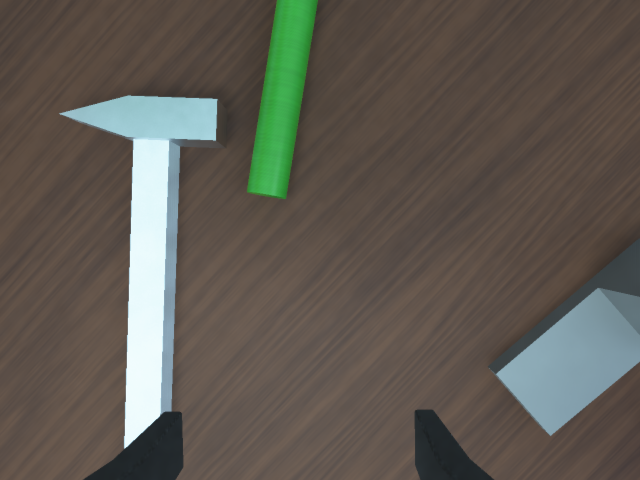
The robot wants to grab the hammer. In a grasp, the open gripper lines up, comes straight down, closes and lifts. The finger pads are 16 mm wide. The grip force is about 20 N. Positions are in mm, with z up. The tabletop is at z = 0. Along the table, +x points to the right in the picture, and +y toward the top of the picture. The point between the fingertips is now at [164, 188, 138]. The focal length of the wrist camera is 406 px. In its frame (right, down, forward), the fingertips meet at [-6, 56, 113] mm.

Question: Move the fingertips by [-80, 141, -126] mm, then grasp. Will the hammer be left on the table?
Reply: Yes.

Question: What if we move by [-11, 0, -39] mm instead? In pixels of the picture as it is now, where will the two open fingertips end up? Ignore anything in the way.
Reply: [193, 385] and [364, 383]
